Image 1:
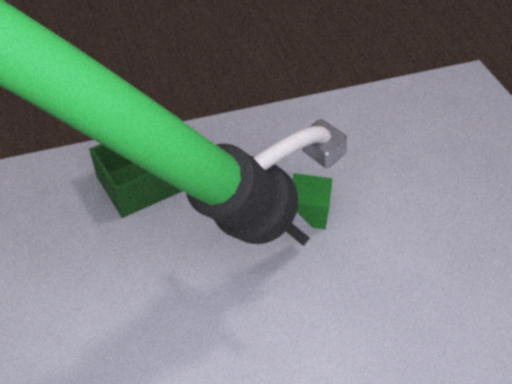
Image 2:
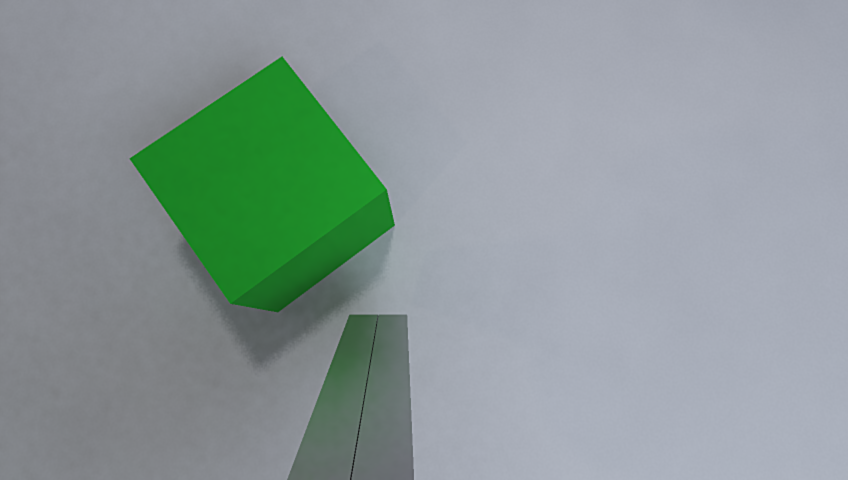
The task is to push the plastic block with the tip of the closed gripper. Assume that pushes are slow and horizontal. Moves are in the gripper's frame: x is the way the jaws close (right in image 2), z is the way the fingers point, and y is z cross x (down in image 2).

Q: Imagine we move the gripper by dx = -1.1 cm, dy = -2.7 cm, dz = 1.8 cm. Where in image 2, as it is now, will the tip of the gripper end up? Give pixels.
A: (337, 206)

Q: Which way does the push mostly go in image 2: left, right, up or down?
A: up

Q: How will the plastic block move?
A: It slides, and turns counterclockwise by about 15° (seen from above).
